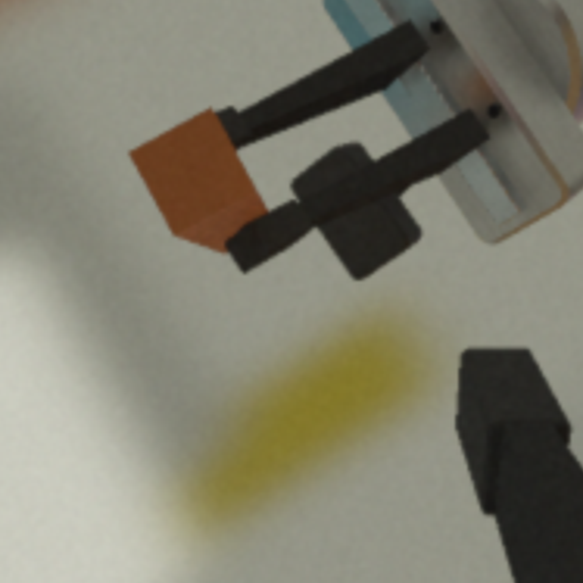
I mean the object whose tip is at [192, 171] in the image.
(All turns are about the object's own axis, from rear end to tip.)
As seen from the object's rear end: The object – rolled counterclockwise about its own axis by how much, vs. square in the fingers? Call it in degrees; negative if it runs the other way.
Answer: 4.9

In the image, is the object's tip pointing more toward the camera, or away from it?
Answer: toward
